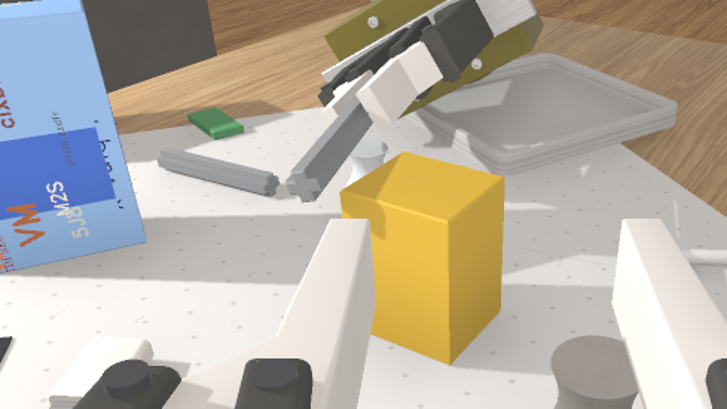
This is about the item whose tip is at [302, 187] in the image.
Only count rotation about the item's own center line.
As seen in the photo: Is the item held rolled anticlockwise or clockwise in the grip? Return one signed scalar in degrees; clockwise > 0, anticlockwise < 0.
18
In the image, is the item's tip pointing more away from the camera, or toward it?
Toward
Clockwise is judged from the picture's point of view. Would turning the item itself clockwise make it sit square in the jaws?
No
